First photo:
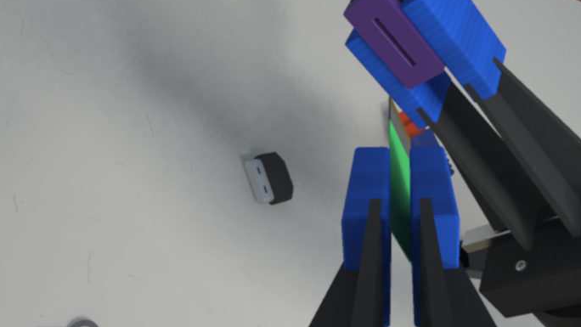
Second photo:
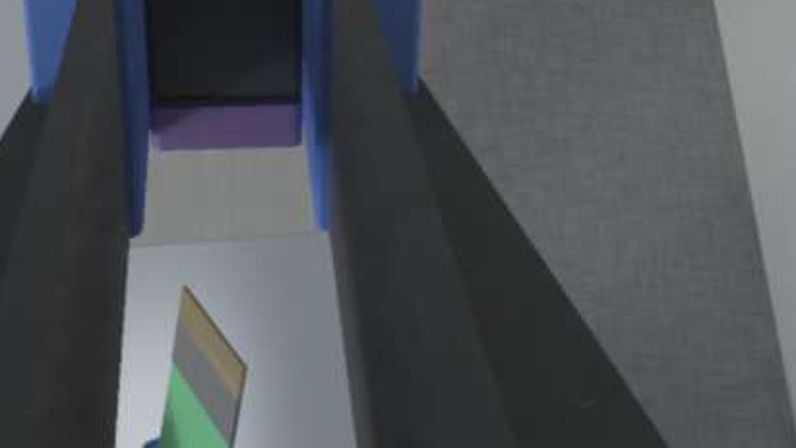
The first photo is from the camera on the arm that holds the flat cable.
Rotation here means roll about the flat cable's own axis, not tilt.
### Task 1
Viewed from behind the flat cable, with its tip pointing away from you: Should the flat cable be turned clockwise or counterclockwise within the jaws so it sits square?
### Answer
clockwise
